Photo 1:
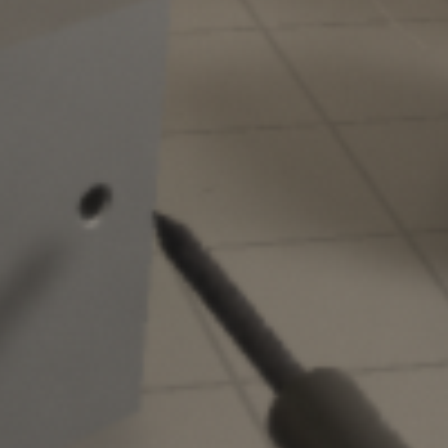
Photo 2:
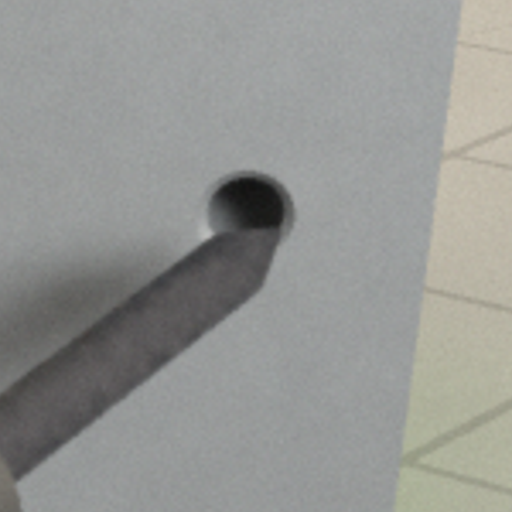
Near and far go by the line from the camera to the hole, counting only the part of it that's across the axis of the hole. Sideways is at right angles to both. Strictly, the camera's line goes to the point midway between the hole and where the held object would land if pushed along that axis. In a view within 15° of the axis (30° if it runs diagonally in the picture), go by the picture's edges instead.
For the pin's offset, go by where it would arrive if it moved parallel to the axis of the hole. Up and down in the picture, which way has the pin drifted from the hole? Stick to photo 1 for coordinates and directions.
Up
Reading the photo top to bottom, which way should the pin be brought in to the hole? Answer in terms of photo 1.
Toward the bottom
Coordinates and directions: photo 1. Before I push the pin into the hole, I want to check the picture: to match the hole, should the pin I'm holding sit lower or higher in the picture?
lower
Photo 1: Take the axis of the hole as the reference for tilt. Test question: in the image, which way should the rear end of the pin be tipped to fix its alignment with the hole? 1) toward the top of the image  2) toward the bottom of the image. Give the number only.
1
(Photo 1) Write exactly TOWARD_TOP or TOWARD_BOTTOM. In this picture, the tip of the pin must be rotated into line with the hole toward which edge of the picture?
TOWARD_BOTTOM
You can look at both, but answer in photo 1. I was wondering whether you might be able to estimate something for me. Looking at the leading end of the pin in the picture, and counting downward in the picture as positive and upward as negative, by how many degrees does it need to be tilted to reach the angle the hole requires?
+14.7°
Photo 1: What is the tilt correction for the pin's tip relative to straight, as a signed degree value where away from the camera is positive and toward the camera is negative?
-16.0°
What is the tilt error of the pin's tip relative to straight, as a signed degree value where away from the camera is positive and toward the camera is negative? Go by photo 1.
+16.0°
